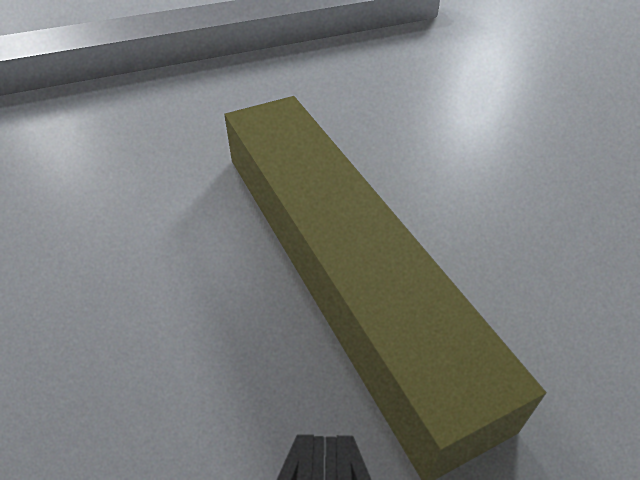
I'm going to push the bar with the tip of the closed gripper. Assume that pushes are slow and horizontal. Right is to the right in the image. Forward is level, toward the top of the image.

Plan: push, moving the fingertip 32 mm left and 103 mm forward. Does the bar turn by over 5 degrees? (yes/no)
no

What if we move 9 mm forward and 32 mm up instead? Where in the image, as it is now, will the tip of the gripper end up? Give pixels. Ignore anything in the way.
[325, 314]
